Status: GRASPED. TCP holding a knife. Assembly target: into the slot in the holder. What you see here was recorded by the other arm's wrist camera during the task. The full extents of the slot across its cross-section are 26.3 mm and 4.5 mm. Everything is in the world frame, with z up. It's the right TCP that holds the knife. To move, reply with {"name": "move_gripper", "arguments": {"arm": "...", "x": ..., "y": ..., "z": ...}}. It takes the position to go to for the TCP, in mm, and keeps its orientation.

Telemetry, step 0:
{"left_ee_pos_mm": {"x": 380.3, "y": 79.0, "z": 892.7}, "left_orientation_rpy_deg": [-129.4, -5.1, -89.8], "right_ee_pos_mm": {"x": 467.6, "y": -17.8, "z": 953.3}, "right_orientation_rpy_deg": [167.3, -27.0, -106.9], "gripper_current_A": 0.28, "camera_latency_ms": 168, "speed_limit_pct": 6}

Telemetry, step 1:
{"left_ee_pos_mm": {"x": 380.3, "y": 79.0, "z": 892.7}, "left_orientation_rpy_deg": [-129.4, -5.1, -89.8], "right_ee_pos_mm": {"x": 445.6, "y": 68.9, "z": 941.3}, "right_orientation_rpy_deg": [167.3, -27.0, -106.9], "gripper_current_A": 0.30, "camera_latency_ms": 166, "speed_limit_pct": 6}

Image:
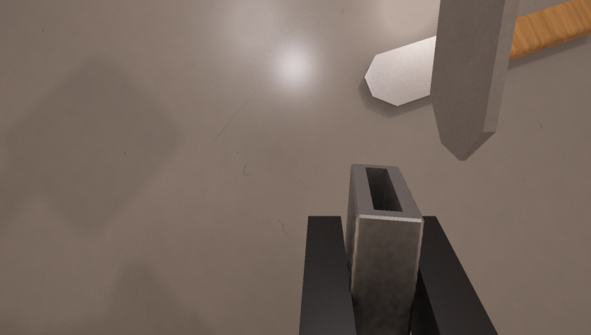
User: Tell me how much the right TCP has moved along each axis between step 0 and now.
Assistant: {"x": -22.0, "y": 86.7, "z": -12.0}
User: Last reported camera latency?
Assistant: 166 ms
